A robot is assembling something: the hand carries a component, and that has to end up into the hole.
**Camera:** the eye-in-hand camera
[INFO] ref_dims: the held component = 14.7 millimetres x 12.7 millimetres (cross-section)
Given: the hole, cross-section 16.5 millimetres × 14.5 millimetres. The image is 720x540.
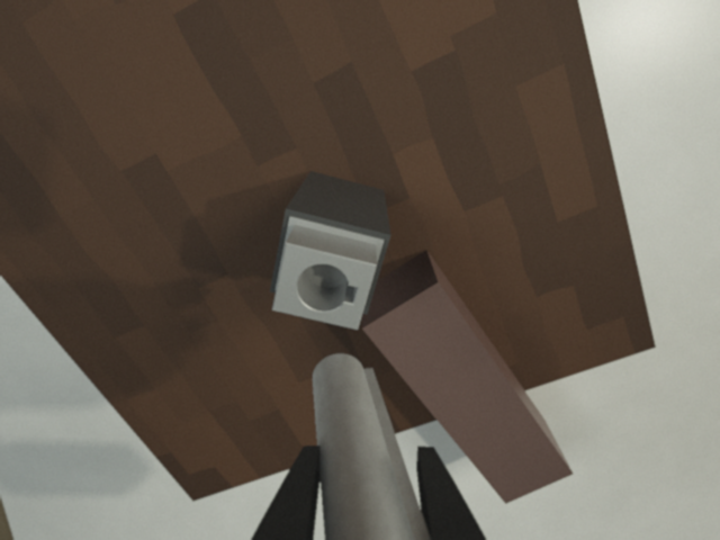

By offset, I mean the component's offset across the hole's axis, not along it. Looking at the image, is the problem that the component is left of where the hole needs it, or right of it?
It's right of it.

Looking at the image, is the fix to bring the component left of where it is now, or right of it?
The fix is to bring it left.

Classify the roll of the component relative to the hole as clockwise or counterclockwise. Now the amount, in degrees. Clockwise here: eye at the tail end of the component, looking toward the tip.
counterclockwise, 15.0°

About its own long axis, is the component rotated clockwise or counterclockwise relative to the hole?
counterclockwise

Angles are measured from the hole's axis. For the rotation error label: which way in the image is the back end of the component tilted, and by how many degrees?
Right, 8.3°

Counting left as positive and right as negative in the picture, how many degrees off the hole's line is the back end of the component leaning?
-8.3°

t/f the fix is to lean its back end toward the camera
false

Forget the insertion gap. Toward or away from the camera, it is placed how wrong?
Too far away from the camera

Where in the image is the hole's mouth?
[323, 288]

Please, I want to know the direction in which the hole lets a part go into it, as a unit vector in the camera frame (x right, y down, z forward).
[0.02, -0.40, 0.92]

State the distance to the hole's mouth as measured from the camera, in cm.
12.0 cm

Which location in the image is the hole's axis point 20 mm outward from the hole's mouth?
[314, 325]

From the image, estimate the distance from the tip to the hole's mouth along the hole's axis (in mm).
21.8 mm

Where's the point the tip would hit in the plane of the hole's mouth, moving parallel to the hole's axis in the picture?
[343, 329]
